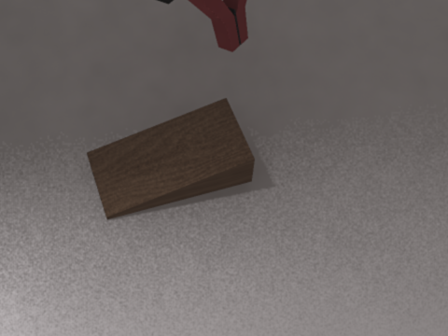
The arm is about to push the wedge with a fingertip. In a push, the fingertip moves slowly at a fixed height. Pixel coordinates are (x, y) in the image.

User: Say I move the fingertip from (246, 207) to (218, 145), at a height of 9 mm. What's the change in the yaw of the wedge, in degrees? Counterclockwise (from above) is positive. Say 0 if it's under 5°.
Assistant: 36
